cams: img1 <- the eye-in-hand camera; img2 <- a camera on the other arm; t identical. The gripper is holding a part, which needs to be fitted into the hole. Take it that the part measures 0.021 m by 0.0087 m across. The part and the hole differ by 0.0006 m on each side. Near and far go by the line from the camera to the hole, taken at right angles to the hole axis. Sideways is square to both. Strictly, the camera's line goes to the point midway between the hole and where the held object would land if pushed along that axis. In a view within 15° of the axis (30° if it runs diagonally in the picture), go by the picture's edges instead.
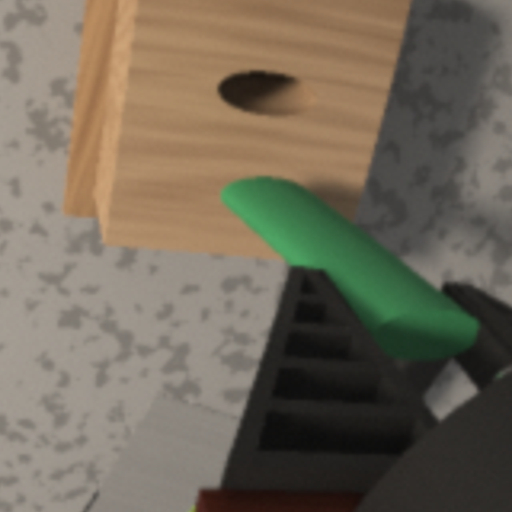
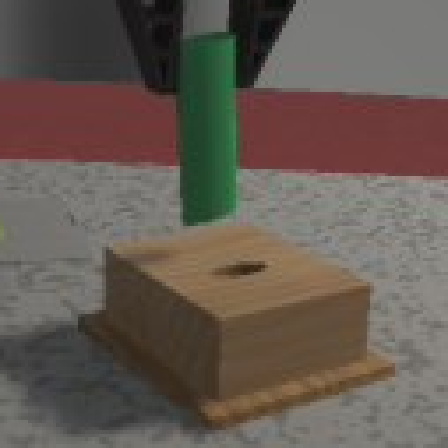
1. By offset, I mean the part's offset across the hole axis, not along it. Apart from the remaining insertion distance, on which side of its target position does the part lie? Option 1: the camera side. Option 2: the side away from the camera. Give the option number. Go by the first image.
2
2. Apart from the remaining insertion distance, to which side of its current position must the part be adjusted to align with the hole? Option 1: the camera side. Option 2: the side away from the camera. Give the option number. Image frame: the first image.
1
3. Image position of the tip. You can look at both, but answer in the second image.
(209, 214)
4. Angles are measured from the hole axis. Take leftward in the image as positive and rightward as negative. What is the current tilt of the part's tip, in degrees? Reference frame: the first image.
12°
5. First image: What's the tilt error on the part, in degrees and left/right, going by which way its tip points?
12° left
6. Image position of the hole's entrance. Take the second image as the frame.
(238, 269)
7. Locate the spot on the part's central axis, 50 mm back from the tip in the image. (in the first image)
(391, 302)
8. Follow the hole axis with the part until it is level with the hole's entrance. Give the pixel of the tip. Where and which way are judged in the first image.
(251, 169)
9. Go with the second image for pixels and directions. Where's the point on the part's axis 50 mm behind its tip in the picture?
(205, 73)
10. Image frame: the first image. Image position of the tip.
(266, 196)
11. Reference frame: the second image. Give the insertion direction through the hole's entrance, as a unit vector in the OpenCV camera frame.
[-0.05, 0.95, 0.32]
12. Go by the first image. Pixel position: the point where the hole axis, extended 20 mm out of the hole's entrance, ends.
(294, 129)
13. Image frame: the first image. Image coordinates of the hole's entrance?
(268, 93)
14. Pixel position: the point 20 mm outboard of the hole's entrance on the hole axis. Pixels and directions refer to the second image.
(240, 210)
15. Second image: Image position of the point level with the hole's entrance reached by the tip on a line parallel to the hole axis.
(208, 252)
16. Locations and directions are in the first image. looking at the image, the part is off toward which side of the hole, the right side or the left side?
the left side
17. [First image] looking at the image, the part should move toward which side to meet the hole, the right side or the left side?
the right side
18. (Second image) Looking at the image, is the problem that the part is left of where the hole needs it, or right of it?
It's left of it.
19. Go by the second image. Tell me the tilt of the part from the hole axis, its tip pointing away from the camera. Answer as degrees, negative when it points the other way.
12
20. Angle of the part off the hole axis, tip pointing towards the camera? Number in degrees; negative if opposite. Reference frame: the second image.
-12
